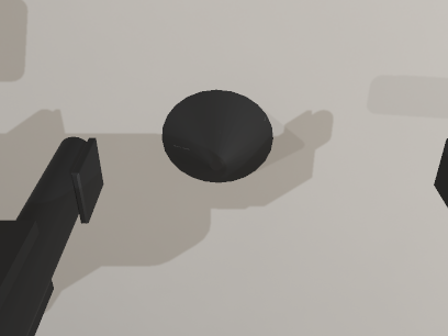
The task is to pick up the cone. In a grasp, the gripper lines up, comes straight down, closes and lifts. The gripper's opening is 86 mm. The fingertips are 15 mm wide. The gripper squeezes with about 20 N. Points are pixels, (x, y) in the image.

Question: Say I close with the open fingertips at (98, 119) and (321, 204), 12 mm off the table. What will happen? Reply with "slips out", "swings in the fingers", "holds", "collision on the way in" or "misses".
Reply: slips out
